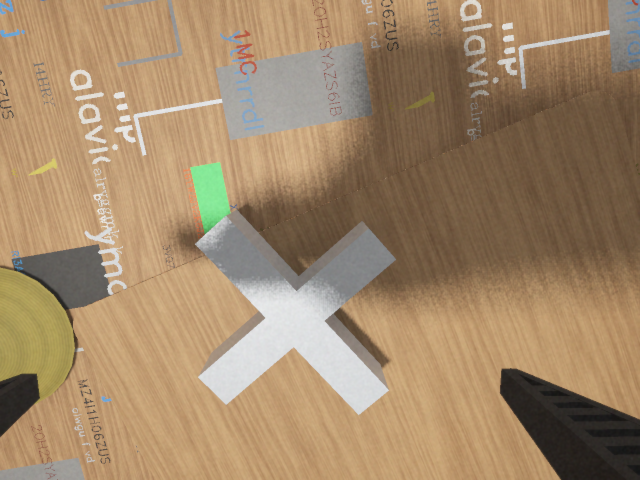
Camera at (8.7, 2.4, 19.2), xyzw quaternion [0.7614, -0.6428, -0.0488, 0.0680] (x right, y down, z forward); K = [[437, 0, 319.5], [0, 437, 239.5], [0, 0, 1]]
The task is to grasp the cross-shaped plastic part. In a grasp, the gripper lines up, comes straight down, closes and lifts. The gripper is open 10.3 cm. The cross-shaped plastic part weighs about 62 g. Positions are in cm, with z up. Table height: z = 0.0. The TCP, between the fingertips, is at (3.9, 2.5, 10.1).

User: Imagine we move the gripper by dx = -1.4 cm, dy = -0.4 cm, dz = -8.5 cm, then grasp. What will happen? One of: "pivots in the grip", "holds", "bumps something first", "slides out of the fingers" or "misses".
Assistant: holds

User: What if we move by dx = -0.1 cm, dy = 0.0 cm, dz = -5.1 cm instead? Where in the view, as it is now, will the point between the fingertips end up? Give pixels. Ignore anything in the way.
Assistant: (285, 312)

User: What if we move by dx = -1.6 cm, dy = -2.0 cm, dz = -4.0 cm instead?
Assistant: (336, 375)

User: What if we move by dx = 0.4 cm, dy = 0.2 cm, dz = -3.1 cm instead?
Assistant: (275, 315)

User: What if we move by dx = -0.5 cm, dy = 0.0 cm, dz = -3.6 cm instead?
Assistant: (280, 340)

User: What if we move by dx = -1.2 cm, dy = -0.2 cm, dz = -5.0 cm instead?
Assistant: (285, 343)

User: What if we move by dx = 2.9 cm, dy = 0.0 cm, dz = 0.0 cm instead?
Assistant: (291, 259)
